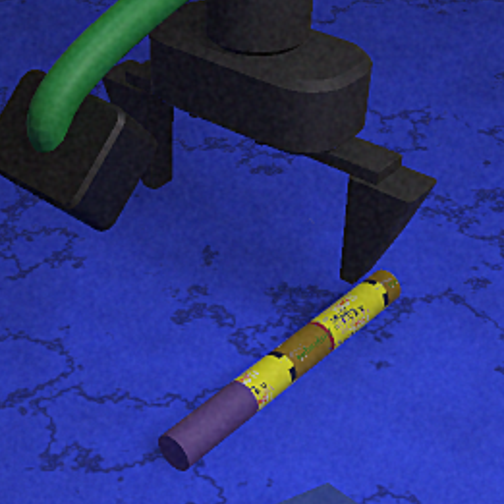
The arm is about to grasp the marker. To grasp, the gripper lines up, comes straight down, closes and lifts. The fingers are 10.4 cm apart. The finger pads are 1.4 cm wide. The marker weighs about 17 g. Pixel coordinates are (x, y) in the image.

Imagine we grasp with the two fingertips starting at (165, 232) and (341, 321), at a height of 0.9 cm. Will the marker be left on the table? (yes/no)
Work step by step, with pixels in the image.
Way in: a finger hits the marker at (349, 304).
Answer: yes
